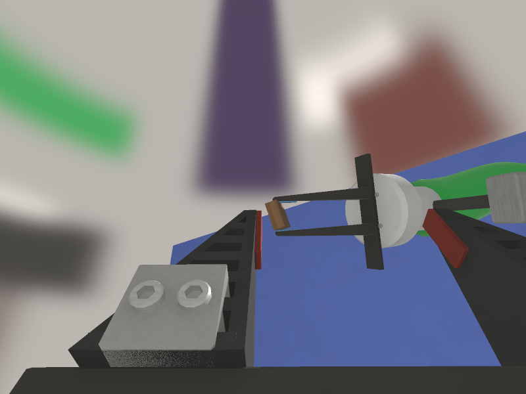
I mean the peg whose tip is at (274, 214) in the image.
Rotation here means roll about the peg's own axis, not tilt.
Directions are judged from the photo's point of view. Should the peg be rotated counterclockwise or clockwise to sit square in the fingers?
Clockwise
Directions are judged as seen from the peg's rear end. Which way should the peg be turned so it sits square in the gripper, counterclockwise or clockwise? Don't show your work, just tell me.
Counterclockwise
